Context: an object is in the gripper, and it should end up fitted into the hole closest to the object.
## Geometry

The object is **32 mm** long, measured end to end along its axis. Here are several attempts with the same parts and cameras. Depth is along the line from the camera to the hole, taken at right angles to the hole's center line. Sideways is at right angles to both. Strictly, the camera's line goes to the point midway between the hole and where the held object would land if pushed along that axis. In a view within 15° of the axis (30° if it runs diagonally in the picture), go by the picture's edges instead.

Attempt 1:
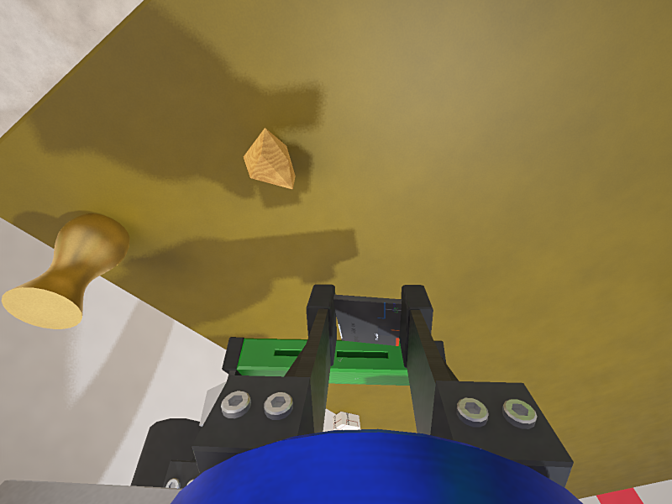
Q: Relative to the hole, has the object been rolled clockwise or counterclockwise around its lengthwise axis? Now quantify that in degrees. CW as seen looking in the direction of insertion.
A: 6° clockwise
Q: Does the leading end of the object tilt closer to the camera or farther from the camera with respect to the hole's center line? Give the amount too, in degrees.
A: 2° closer
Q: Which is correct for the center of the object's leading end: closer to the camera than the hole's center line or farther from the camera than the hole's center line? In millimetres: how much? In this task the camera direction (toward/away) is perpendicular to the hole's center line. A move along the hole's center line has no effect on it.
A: 3.0 mm closer
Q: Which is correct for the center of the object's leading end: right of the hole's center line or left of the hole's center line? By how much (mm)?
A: 3.4 mm right
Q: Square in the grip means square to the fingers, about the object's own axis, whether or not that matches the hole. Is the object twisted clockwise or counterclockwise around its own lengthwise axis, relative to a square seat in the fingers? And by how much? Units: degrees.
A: 6° clockwise
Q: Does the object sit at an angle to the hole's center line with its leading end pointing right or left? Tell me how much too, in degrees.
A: 3° right
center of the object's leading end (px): [370, 341]

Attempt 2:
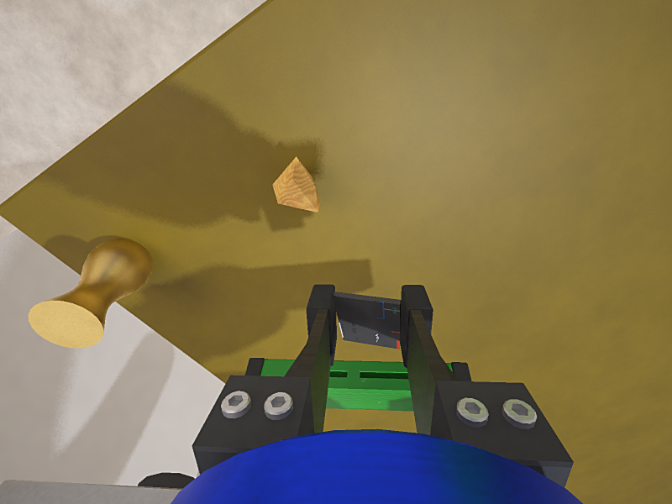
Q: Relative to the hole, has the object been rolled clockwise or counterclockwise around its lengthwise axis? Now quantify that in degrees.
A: 11° clockwise
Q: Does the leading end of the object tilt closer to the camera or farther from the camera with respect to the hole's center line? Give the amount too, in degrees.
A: 5° farther
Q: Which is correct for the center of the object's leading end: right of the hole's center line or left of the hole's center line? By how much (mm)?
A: 7.4 mm left
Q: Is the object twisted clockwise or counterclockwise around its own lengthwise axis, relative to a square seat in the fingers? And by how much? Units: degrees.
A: 11° clockwise
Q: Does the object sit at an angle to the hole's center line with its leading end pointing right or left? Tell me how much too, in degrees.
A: 4° right
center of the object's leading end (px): [371, 342]

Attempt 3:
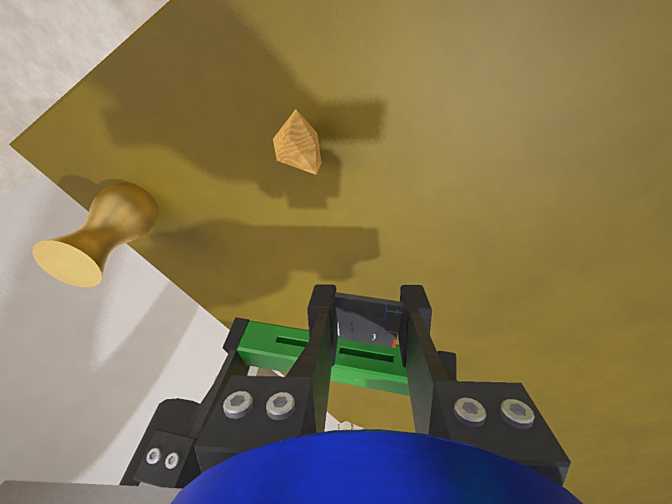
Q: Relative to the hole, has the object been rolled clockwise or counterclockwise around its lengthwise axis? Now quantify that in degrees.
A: 0°
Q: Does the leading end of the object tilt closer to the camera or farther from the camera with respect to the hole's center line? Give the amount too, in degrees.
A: 0°
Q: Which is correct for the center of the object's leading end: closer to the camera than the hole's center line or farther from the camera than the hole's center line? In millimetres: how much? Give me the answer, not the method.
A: 0.1 mm closer
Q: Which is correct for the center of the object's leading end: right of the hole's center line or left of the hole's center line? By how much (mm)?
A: 0.0 mm
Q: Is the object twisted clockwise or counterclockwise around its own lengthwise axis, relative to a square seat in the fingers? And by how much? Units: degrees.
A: 9° clockwise
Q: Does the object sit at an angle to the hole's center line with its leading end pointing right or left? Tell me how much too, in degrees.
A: 0°
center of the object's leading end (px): [366, 341]

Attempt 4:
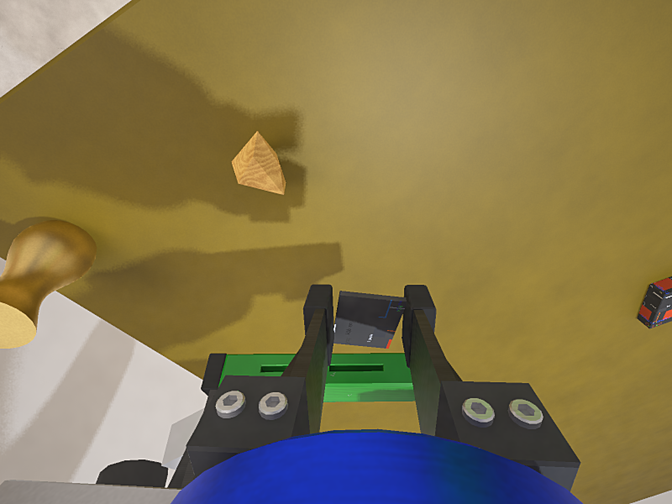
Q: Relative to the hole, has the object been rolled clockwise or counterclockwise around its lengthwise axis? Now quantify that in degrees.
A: 4° clockwise
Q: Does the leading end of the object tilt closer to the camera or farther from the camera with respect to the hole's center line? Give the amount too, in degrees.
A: 3° closer
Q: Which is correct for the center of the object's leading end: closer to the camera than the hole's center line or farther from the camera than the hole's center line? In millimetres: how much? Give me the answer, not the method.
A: 2.1 mm farther
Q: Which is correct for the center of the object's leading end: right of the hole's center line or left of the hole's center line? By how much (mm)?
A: 0.5 mm right
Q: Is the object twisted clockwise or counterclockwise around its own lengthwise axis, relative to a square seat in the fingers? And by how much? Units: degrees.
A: 0°
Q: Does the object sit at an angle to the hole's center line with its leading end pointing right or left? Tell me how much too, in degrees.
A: 5° left
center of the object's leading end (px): [360, 344]

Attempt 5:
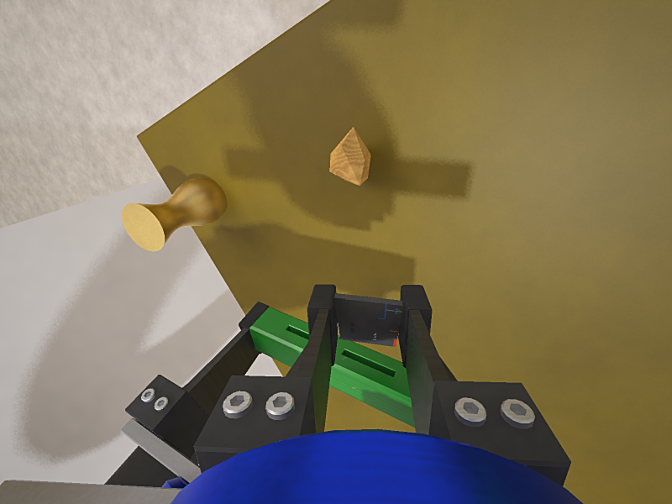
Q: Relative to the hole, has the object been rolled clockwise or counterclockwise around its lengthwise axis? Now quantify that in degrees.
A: 17° counterclockwise
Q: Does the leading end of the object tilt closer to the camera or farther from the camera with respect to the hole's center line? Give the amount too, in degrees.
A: 11° farther
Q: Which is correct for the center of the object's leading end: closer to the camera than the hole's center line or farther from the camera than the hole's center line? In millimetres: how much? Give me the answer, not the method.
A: 2.1 mm farther
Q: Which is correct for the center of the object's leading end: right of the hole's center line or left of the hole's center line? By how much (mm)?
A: 0.8 mm left
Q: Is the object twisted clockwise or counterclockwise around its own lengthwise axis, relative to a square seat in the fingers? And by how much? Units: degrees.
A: 7° clockwise
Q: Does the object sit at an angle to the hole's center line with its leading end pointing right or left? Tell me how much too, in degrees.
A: 1° right
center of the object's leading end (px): [367, 341]

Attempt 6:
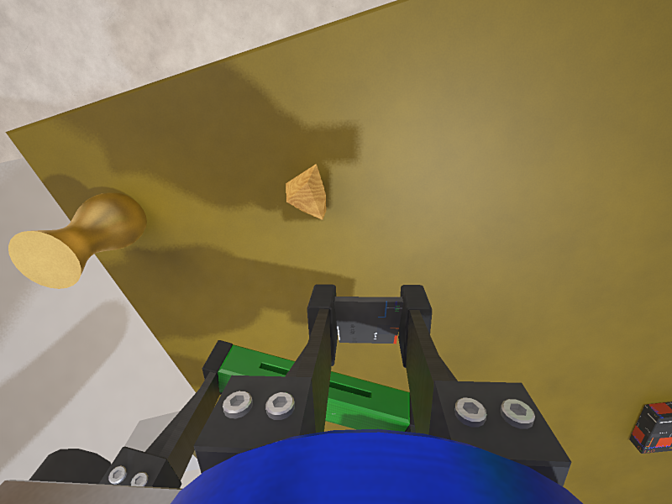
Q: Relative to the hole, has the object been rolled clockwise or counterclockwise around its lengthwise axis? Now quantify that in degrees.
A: 8° counterclockwise
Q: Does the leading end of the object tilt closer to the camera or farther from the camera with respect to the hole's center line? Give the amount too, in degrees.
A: 16° farther
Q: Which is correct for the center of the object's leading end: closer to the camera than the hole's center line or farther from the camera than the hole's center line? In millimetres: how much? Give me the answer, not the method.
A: 2.2 mm farther
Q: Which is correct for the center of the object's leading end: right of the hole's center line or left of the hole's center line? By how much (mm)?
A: 1.2 mm right
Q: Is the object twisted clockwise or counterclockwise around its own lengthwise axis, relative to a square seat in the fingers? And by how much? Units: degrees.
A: 0°
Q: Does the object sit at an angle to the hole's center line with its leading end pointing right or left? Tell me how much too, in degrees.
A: 9° right
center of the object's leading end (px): [367, 341]

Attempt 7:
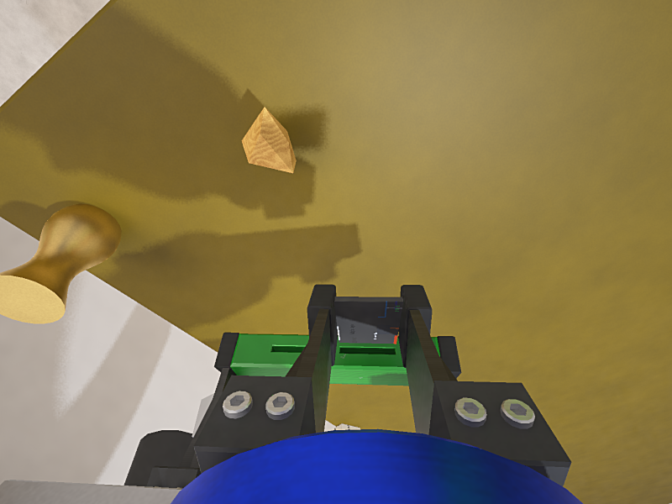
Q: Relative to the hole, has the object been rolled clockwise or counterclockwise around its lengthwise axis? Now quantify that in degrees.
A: 0°
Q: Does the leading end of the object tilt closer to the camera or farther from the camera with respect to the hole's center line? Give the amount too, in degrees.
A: 0°
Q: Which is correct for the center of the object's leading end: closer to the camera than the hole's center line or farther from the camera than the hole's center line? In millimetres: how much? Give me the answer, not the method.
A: 0.0 mm
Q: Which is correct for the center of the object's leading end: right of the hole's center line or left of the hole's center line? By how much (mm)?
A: 0.0 mm
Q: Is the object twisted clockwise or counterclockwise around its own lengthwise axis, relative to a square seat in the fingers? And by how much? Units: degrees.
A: 0°
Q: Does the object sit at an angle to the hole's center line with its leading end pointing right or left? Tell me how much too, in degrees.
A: 0°
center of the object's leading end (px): [367, 341]
